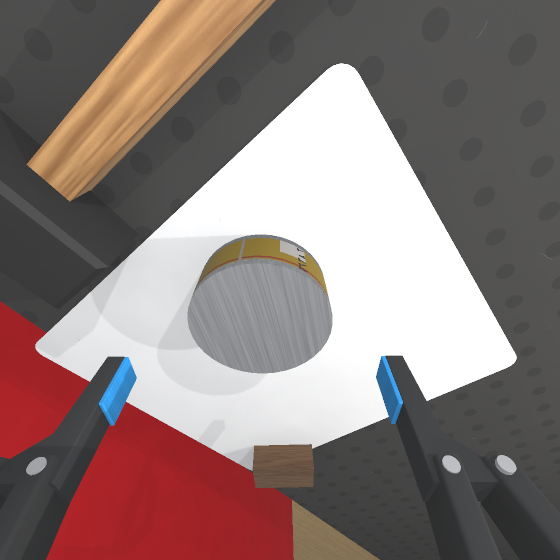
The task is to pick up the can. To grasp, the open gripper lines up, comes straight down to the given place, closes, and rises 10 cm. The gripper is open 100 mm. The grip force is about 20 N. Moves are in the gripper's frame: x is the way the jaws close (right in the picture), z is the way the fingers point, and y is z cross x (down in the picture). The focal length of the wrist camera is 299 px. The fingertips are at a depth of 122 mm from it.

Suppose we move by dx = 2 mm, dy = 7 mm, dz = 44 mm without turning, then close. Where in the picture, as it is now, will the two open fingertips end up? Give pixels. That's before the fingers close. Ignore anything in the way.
(172, 312) and (356, 311)

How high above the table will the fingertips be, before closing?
41 mm

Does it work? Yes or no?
No
